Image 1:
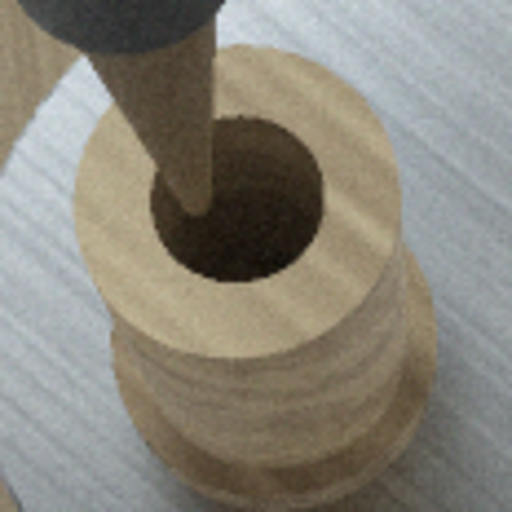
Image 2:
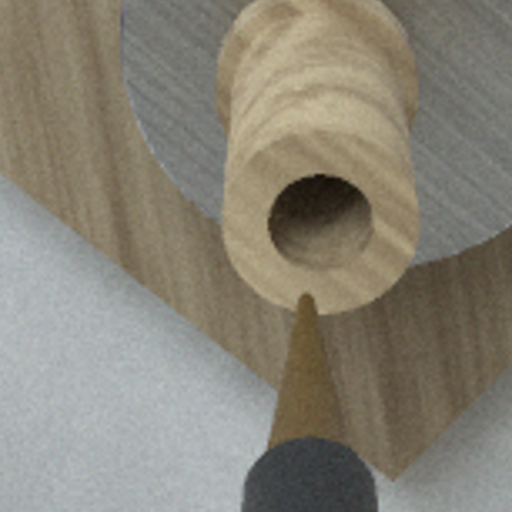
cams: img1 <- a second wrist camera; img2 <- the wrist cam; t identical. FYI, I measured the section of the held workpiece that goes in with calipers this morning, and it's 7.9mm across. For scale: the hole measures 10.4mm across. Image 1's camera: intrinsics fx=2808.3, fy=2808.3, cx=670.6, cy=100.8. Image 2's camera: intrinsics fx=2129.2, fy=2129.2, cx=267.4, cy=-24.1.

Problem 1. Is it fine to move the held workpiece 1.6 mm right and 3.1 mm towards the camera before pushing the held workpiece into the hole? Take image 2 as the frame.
Yes. It's already straight, so go ahead.
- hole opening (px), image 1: (237, 198)
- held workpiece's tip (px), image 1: (196, 202)
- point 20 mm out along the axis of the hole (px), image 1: (211, 98)
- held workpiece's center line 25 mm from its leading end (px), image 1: (152, 45)
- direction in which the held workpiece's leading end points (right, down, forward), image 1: [-0.08, 0.33, 0.94]
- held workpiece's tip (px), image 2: (306, 301)
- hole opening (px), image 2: (320, 223)
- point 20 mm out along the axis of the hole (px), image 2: (323, 313)
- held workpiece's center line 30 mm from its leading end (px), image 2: (308, 451)
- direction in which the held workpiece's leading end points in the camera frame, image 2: [0.01, -0.25, 0.97]
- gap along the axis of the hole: 10.9 mm
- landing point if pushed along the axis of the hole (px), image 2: (305, 253)
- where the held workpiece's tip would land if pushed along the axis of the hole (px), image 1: (211, 250)
